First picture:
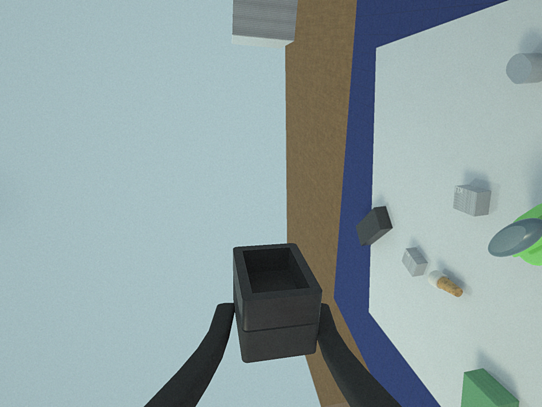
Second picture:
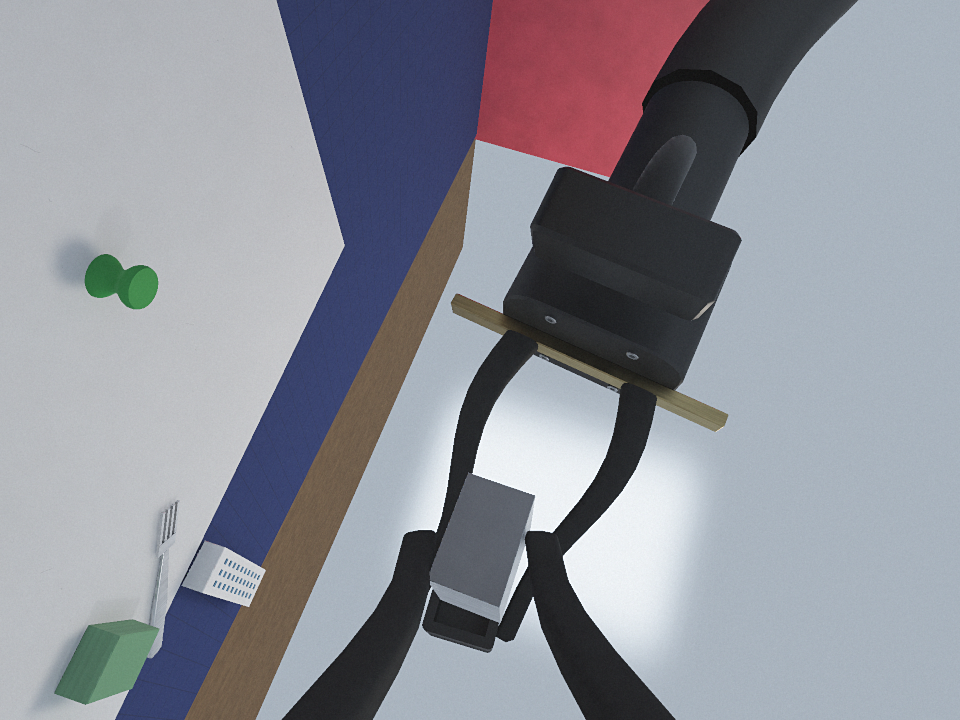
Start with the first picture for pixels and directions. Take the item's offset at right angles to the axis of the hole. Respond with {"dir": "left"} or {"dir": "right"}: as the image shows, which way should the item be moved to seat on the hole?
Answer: {"dir": "right"}

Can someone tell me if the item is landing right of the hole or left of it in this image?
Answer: It's landing left of it.

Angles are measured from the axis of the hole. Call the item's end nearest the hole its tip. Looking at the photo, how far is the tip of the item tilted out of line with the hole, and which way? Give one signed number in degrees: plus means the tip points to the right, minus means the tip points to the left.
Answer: -2.3°

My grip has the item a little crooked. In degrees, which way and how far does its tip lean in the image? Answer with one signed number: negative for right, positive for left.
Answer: 2.3°

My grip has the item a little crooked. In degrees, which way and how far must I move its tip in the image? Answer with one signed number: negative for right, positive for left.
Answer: -2.3°

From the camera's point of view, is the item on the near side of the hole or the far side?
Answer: The far side.

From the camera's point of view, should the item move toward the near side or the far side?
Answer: Toward the near side.

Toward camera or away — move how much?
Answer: 1 mm toward the camera.
